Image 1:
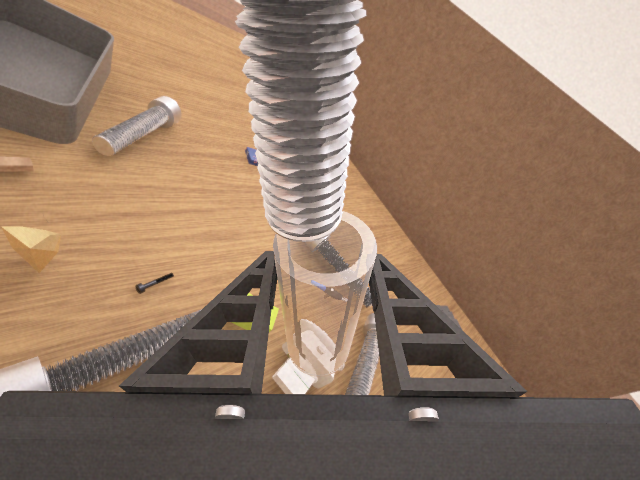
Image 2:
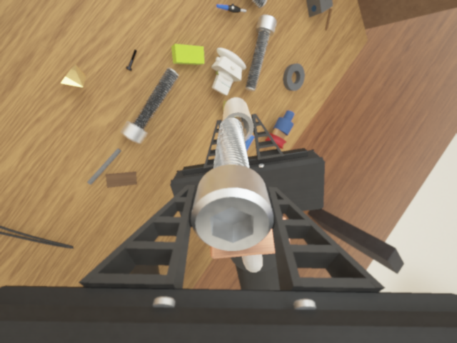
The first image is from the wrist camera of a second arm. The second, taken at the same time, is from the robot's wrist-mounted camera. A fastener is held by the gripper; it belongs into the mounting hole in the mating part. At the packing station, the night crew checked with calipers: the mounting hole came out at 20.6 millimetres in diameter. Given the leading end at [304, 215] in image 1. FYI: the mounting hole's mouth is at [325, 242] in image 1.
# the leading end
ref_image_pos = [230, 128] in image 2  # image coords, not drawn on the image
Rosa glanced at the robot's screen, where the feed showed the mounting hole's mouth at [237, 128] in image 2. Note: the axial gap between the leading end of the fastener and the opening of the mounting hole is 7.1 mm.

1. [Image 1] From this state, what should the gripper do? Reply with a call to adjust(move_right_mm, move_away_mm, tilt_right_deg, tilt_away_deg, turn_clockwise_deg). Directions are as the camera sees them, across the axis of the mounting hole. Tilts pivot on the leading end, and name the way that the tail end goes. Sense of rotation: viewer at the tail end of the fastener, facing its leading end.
adjust(5.8, -3.0, 0, 0, 0)
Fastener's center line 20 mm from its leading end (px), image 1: [302, 145]
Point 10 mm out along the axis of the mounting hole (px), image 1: [326, 215]
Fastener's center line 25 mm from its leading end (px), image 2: [230, 139]
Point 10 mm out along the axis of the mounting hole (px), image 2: [238, 132]
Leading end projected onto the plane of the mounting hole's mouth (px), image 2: [230, 126]
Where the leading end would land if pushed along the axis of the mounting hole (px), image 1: [304, 234]
